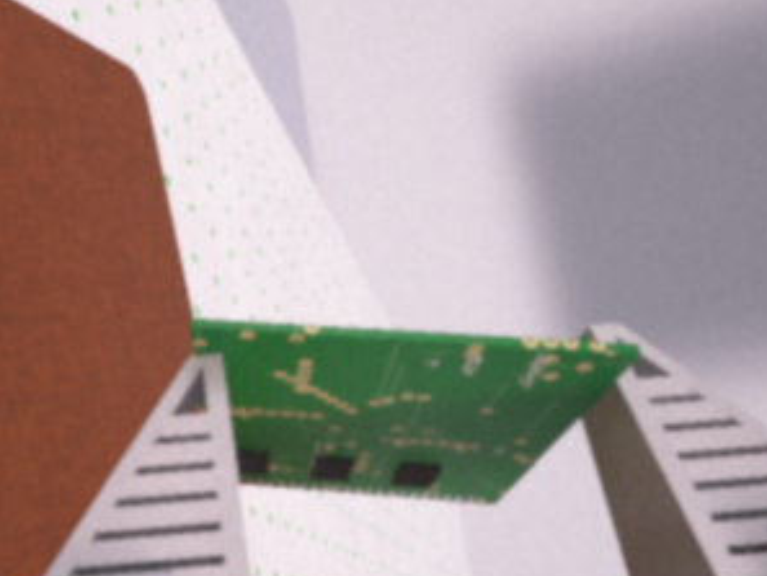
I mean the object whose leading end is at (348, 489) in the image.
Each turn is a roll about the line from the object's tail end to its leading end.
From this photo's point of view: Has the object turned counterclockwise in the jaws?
No
